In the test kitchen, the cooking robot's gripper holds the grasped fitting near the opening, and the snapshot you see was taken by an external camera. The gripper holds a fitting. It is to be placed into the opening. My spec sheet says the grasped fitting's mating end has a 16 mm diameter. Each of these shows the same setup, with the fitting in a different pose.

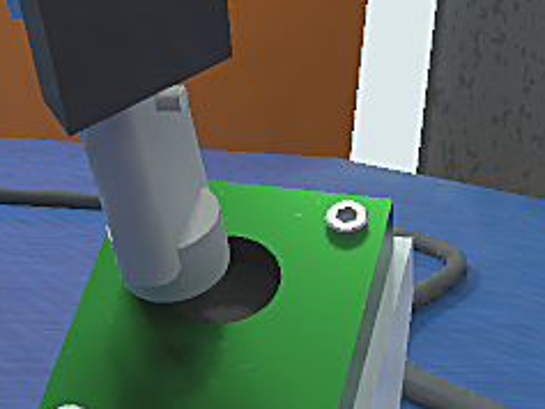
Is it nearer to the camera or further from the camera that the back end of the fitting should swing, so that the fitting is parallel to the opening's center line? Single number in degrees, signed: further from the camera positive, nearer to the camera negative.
-10

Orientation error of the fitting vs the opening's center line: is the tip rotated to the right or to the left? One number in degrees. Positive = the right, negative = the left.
3

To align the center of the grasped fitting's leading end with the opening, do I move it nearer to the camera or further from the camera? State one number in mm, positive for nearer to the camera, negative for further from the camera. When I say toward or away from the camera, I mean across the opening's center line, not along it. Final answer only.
2.5

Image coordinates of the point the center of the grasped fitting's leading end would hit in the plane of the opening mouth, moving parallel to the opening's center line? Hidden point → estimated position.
[177, 273]

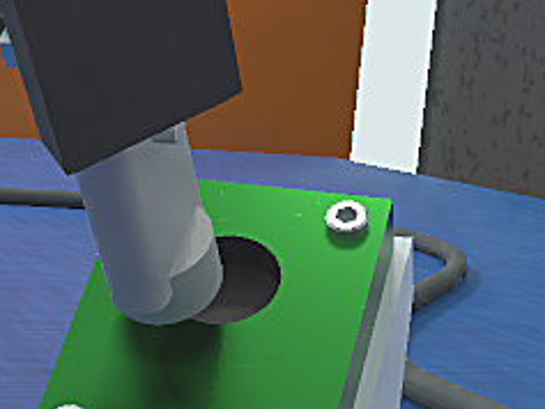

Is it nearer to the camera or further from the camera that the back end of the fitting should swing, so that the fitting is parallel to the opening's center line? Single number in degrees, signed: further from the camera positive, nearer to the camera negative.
-4

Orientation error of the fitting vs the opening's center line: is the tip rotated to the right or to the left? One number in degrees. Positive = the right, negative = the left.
2

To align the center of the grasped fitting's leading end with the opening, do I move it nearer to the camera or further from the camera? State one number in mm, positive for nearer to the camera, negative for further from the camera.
-2.4

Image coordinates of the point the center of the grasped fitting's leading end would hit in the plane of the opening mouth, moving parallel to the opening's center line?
[170, 302]

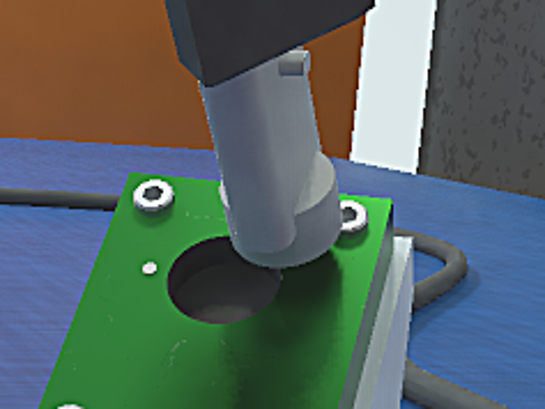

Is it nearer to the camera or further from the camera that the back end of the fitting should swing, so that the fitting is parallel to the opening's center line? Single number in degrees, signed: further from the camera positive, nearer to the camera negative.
-8

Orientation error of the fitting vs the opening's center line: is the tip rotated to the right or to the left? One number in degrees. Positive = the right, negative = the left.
4

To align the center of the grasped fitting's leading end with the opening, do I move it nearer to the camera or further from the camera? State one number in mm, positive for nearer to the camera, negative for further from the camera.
4.0

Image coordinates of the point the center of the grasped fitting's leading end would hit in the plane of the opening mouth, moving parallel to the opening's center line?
[289, 248]

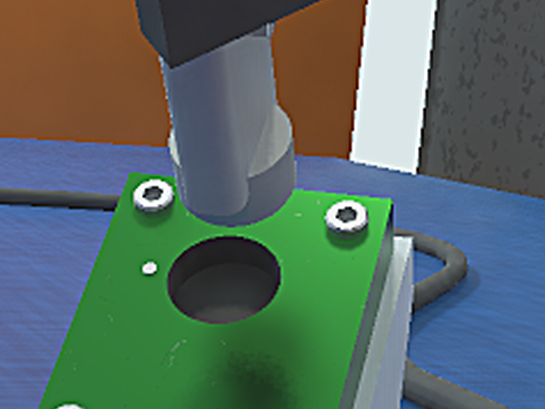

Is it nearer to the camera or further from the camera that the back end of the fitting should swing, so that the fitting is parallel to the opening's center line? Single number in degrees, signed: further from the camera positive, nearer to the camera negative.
0

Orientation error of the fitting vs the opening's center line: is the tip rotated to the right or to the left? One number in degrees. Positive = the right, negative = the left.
0

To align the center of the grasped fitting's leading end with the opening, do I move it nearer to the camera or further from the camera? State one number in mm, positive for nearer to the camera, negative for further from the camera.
1.2

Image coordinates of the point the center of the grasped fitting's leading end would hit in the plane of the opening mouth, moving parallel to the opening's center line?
[249, 268]

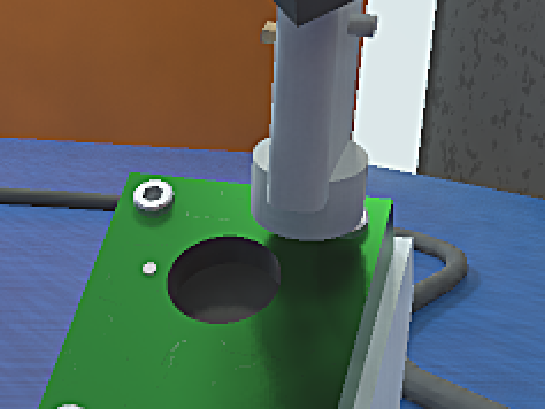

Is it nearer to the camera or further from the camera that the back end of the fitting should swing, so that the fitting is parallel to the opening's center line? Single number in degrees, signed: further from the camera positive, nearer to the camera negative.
-19

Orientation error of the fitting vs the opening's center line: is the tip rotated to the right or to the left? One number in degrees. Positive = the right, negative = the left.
-9

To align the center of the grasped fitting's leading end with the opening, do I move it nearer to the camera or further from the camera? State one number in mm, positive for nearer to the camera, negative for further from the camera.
5.9

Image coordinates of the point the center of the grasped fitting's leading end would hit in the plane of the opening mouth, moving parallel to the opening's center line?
[308, 235]

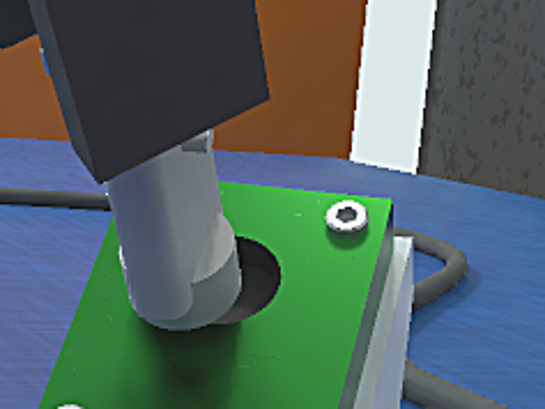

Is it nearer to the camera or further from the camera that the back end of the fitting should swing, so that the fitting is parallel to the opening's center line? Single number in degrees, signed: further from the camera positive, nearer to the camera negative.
-3

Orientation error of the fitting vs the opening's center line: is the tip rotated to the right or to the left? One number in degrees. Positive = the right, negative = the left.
0

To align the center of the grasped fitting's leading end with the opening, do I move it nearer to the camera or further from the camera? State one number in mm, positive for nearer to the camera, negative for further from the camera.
-2.2

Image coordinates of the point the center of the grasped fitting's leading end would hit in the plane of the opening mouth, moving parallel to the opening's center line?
[187, 297]

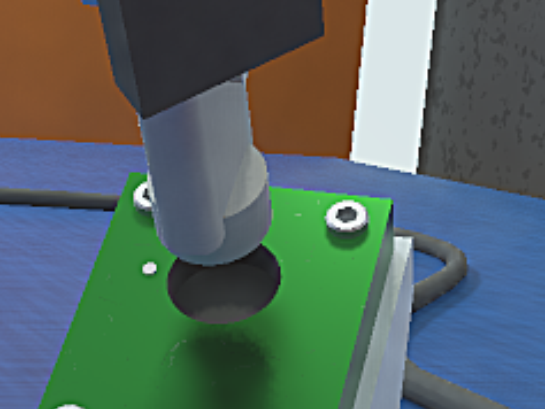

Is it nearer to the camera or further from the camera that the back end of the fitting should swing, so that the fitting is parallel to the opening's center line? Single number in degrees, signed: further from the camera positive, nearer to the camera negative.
0

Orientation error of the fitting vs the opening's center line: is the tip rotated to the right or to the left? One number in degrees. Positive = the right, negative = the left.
0

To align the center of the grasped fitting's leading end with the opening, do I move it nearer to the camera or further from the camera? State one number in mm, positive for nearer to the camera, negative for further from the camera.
0.0

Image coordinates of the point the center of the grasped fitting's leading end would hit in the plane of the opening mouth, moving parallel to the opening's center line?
[223, 278]

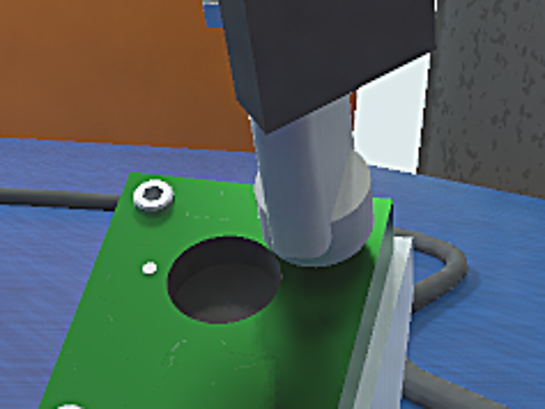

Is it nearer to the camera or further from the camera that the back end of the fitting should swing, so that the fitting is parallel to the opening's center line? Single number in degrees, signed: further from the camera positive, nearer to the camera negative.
0

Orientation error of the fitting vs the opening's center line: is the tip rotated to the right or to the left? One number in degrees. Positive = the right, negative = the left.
2

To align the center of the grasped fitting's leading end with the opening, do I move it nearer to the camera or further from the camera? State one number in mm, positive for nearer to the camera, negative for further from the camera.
4.9

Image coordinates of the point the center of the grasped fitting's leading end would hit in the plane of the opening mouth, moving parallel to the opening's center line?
[319, 239]
